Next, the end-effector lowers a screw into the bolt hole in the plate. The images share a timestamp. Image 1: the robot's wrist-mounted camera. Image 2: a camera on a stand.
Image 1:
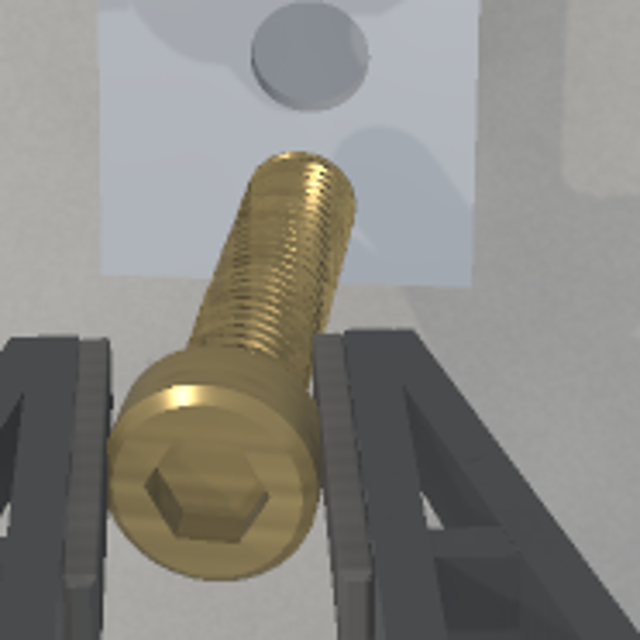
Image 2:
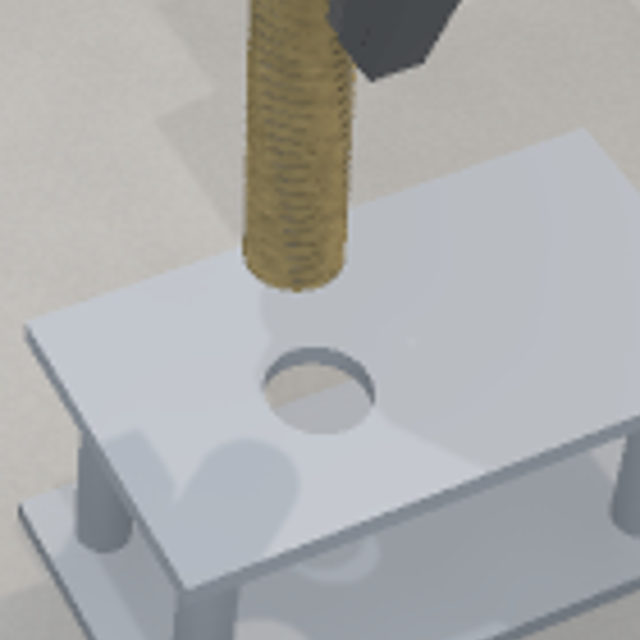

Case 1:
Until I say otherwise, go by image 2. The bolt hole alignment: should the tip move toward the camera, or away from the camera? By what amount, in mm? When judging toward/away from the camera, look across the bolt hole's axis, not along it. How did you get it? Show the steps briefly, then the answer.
Image 2: tip at (294,257), bolt hole at (318,390)
Image 1: tip at (301,201), bolt hole at (309,56)
Let g be the gap along the axis, d the offset away from image 2's camera, and s the offset to the right in image 2
s ≈ -3.2 mm
In image 2 it looks 9.5 mm out along the axis: 0.64 g + 0.77 d + 0.01 s = 9.5
In image 1 it looks 10.1 mm out along the axis: 0.35 g - 0.47 d - 0.81 s = 10.1
Solving: g = 18.0 mm, d = -2.6 mm
Answer: 2.6 mm away

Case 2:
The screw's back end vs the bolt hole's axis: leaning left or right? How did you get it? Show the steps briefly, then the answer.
Tip at (294,257)
20 mm back along its center line: (302,56)
If it were straight, that would be at (316,72)
The difference has a component of 16.2 px left
At about 13.97 px/mm, that's 16.2 / 13.97 = 1.2 mm
Its back end leans asin(1.2 / 20) = 3° that way, so its tip points right
Answer: left

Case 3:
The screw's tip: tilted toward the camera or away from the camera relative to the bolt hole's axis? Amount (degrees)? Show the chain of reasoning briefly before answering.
Tip at (294,257)
20 mm back along its center line: (302,56)
If it were straight, that would be at (316,72)
The difference has a component of 14.3 px away from the camera
At about 9.76 px/mm, that's 14.3 / 9.76 = 1.5 mm
Its back end leans asin(1.5 / 20) = 4° that way, so its tip points toward the camera
Answer: 4° toward

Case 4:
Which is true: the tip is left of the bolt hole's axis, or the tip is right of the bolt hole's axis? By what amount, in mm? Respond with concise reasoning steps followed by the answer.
Tip at (294,257), bolt hole at (318,390)
Gap along the axis ≈ 17.9 mm
Pushed straight in, it lands at (276,407)
Its miss has a component of 40.5 px left
Scale that way ≈ 12.58 px/mm
Offset = 40.5 / 12.58 = 3.2 mm
Answer: 3.2 mm left
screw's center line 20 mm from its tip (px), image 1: (259,330)
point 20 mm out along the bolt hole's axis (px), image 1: (299,159)
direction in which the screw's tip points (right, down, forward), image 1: [0.20, -0.28, 0.94]
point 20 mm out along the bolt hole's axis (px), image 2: (341,222)
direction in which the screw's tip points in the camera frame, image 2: [0.03, 0.81, 0.58]
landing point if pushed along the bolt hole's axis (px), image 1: (310,106)
